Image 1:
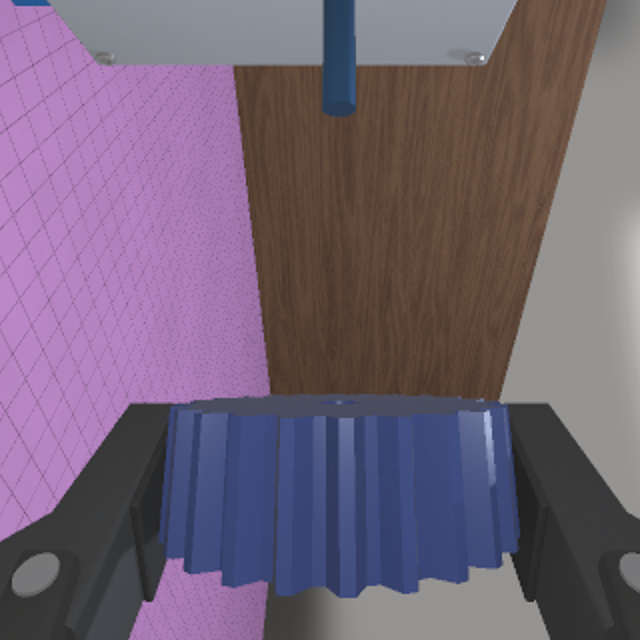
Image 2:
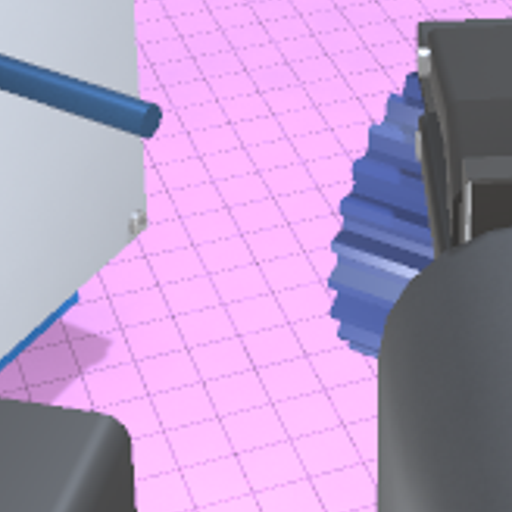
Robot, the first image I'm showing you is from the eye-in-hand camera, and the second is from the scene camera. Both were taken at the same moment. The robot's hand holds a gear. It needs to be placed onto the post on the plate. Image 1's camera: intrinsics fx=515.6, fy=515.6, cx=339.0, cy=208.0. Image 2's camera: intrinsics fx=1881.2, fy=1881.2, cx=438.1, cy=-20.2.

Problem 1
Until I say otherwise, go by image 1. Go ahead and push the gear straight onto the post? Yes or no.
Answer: Yes. It's lined up and straight, so slide it straight on.
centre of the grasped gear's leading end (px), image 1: (339, 402)
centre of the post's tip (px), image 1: (339, 109)
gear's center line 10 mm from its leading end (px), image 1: (339, 469)
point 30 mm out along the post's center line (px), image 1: (339, 259)
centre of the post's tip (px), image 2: (151, 121)
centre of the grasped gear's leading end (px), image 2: (404, 204)
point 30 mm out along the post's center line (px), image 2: (288, 166)
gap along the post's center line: 54 mm
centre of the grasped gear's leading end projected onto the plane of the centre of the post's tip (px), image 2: (151, 121)
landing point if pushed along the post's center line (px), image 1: (339, 109)
